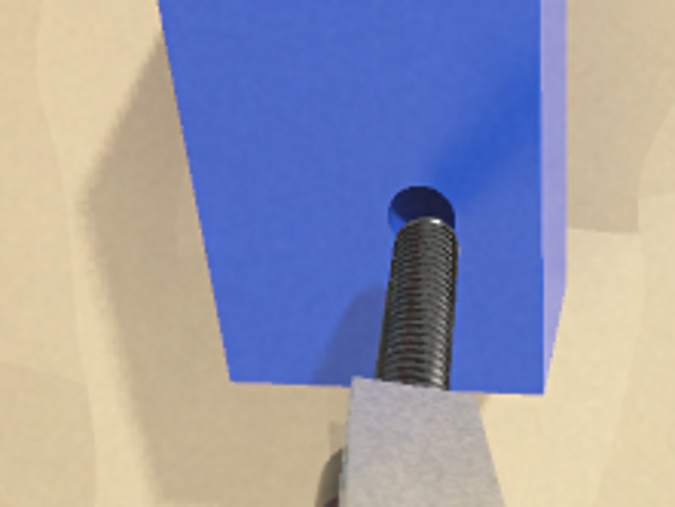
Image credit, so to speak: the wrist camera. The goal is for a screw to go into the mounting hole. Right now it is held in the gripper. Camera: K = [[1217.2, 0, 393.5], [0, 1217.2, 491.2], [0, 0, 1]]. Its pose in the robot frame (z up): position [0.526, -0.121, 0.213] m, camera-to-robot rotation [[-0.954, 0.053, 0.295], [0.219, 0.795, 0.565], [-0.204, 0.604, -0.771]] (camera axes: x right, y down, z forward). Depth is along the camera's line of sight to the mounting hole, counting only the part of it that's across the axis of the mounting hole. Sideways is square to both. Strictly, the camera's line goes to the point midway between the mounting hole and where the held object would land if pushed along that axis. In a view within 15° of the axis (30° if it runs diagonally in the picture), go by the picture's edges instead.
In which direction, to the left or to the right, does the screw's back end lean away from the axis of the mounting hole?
right
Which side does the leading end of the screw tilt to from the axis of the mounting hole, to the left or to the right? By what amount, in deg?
left, 8 degrees
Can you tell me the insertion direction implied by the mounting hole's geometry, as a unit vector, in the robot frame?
[0.00, 0.00, -1.00]
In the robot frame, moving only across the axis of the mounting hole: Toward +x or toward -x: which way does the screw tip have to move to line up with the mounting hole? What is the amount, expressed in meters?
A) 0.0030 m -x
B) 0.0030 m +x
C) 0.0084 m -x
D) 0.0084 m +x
B
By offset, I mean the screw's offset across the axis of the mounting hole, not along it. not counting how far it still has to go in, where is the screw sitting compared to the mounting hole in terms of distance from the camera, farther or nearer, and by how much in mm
nearer, 1.9 mm
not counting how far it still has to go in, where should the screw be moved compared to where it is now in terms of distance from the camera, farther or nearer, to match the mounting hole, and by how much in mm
farther, 1.9 mm
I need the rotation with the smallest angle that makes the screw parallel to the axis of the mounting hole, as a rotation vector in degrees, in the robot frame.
[6, 6, 0]
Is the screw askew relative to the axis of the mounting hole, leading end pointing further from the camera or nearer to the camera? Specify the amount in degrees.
nearer, 2 degrees
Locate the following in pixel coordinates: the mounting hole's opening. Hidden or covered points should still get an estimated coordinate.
[421, 218]
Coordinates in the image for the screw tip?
[426, 245]
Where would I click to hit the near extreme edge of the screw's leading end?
[438, 218]
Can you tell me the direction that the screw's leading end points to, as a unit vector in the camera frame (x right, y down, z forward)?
[0.08, -0.68, 0.73]
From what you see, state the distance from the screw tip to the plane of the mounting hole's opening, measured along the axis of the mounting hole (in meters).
0.0107 m
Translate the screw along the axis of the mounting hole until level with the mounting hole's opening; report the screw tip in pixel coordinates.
[439, 214]
